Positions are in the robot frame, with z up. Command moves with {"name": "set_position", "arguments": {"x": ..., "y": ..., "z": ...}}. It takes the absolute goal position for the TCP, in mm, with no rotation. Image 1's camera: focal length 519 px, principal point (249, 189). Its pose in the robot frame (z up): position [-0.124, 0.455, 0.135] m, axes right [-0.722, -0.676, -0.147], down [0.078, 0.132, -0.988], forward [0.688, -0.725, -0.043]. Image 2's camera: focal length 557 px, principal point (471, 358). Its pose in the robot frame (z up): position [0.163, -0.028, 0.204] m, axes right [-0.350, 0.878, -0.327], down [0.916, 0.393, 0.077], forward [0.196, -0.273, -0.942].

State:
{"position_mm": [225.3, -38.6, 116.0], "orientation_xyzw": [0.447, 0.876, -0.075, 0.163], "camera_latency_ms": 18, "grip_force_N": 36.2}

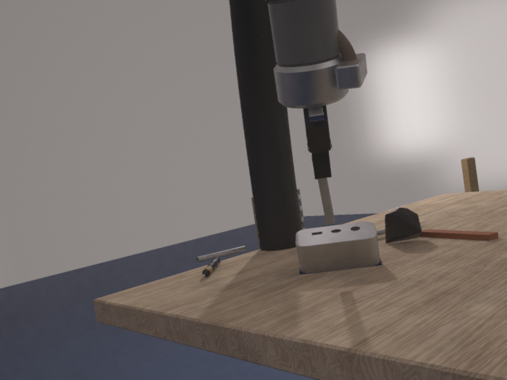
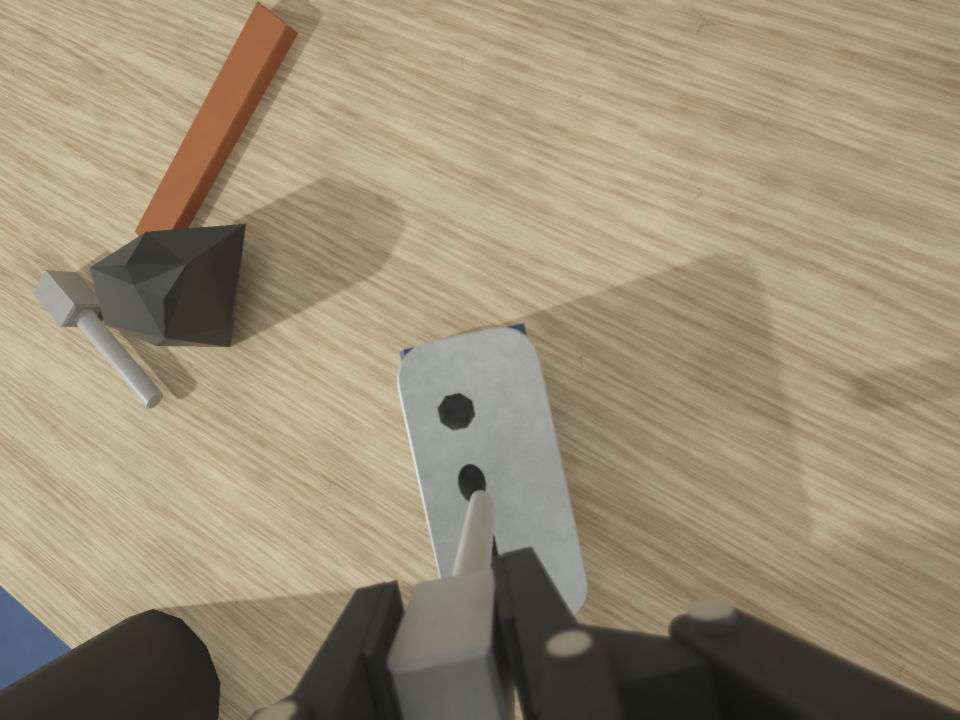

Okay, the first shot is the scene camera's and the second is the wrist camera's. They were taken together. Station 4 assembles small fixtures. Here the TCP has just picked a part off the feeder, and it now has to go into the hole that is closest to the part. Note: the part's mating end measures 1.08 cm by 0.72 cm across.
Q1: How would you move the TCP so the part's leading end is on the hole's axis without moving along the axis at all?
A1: {"name": "set_position", "arguments": {"x": 222.5, "y": -43.2, "z": 116.7}}
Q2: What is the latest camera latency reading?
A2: 18 ms
